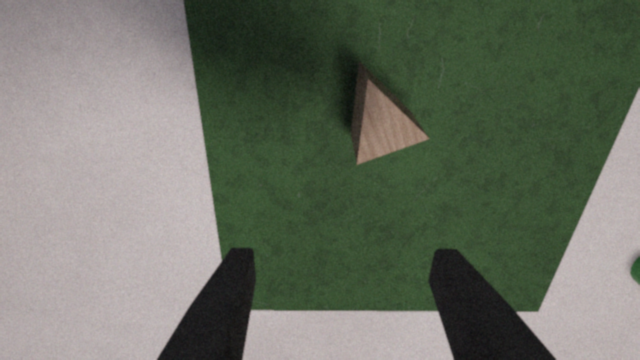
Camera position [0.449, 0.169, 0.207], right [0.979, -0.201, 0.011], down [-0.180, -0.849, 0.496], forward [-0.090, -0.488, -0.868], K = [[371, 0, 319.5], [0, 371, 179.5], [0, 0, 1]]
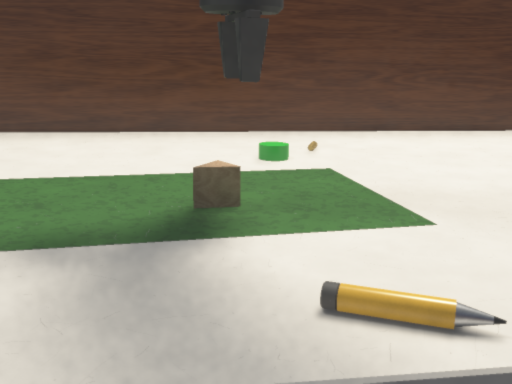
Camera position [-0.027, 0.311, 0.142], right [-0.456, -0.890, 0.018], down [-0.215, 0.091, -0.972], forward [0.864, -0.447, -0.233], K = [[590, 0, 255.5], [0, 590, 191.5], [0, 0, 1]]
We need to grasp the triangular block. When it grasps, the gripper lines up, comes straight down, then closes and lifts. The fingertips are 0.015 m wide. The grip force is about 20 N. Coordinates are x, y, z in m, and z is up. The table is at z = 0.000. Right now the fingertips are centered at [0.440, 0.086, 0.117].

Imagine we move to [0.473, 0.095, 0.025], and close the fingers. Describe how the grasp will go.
It's held firmly, and lifts cleanly.

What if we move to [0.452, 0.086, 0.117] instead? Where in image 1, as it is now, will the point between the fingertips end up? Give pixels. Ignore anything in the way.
[378, 259]

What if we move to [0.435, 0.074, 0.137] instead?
[338, 346]

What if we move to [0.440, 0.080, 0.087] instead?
[341, 224]

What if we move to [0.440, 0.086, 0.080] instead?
[337, 203]

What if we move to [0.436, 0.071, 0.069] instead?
[332, 216]

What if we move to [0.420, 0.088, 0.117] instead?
[281, 269]

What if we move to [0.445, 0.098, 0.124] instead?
[353, 249]
